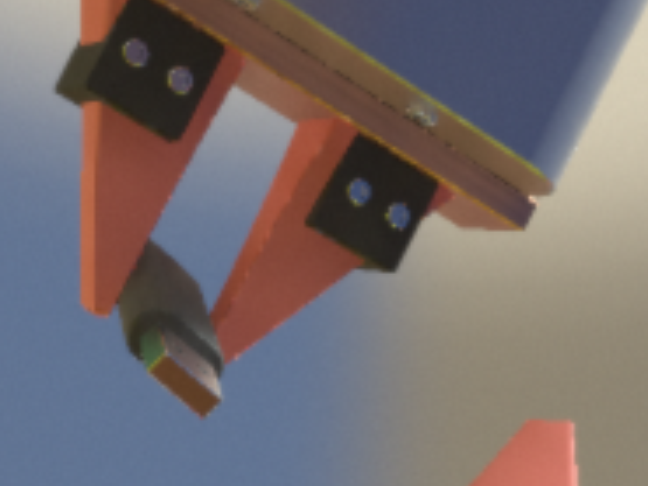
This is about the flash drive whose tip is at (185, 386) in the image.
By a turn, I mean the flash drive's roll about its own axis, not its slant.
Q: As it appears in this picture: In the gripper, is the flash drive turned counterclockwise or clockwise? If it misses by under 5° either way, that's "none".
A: clockwise
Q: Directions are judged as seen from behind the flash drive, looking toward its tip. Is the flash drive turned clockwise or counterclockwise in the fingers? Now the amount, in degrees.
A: 12° counterclockwise
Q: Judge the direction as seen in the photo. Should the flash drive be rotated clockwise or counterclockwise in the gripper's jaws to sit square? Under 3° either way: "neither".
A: counterclockwise
